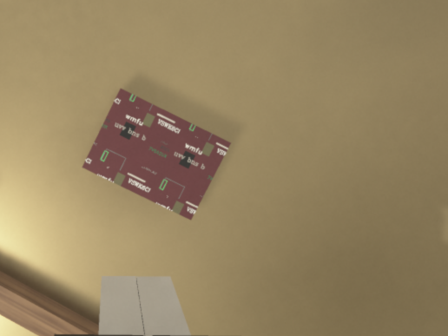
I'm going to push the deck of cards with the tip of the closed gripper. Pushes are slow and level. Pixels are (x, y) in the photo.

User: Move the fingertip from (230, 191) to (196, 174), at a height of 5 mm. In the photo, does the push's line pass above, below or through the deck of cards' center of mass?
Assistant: Through it

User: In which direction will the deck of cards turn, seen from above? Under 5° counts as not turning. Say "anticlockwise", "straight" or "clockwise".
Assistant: straight
